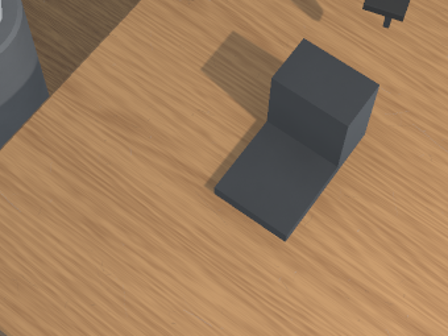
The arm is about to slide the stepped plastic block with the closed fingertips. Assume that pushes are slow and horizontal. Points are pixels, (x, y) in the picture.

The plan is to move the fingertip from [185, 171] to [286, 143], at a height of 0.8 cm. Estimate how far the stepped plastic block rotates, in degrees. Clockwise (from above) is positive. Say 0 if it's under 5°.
-16
